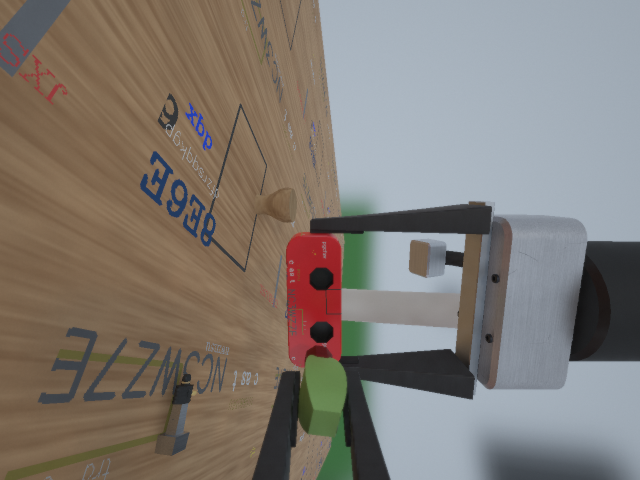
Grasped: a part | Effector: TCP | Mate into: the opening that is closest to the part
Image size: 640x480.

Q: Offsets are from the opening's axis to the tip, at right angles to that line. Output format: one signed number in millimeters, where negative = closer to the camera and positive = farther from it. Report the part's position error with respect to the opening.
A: 1.9
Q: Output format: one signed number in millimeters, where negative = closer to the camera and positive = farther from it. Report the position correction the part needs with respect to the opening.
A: -1.9
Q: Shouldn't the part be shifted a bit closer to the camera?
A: Yes
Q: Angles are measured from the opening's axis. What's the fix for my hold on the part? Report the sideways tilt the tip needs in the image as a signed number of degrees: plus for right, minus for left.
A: 3°
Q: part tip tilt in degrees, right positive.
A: -3
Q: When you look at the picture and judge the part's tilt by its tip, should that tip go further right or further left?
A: The tip should go further right.
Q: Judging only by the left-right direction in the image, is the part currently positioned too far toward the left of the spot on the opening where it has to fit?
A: Yes
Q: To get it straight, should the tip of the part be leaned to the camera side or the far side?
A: Lean it 4° to the far side.
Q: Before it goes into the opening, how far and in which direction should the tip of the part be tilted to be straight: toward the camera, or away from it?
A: 4° away from the camera
